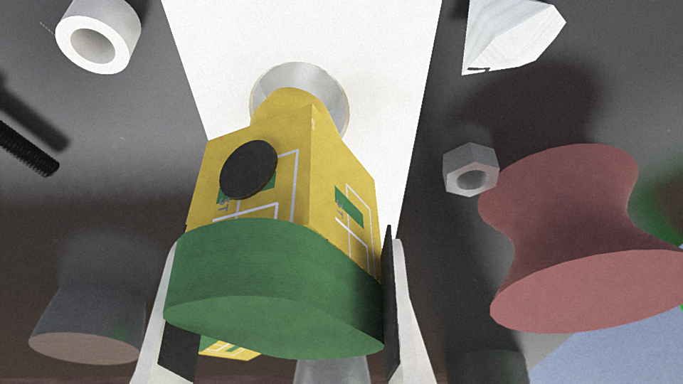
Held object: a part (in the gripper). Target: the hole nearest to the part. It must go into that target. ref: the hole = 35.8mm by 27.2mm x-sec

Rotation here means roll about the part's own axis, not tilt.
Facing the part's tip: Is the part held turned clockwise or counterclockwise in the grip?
Clockwise
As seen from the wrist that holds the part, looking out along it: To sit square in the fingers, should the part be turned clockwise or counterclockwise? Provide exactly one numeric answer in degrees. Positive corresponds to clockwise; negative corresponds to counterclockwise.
26.9
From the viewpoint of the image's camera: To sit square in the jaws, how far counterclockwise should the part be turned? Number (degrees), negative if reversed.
-26.9
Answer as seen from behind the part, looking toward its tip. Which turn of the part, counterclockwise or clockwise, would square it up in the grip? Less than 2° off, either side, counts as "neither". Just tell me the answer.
Clockwise
